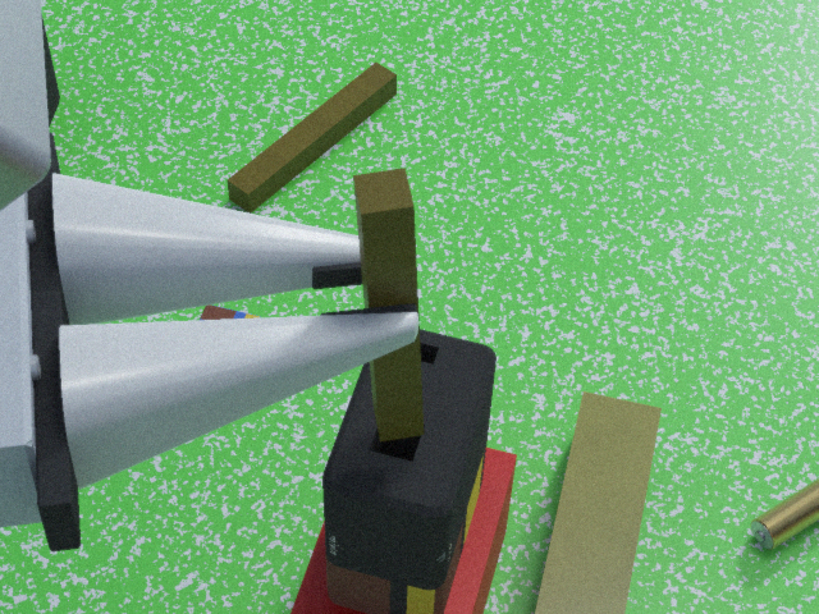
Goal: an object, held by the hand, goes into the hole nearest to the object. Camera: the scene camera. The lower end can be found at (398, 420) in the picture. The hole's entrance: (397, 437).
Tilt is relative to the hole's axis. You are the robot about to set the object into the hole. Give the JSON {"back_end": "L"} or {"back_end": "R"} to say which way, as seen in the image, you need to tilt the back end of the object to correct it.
{"back_end": "R"}
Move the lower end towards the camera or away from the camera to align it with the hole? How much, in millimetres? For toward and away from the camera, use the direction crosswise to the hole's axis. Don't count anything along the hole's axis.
Away, 0.9 mm
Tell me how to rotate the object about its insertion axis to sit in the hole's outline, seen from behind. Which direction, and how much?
Clockwise, 26 degrees
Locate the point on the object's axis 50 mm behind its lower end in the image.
(389, 286)
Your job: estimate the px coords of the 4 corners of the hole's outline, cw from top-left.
(381, 414), (424, 424), (412, 461), (368, 450)
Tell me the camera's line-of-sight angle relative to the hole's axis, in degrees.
32°
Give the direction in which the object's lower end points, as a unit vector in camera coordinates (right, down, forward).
[0.03, 0.62, 0.78]
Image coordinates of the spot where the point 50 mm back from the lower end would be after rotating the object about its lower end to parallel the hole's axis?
(402, 289)
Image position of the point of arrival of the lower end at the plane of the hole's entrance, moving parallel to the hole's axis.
(397, 440)
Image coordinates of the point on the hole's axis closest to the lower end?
(397, 416)
